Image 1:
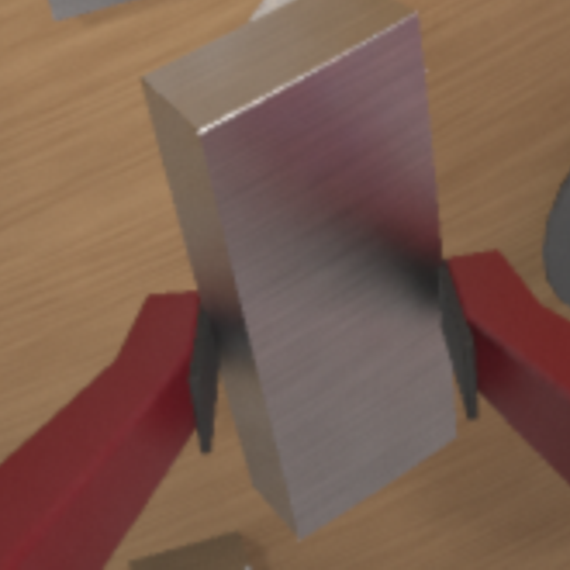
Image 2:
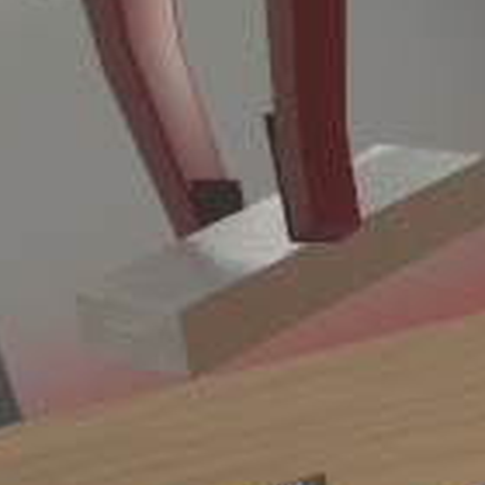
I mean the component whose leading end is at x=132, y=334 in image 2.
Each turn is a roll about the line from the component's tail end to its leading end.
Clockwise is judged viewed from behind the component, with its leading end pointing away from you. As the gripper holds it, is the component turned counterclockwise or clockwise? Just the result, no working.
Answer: Counterclockwise

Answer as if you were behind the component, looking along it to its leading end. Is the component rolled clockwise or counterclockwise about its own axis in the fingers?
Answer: Counterclockwise

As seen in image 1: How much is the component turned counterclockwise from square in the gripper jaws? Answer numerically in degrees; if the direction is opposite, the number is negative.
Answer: 31

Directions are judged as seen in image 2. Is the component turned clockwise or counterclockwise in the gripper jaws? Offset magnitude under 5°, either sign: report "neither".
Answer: Clockwise
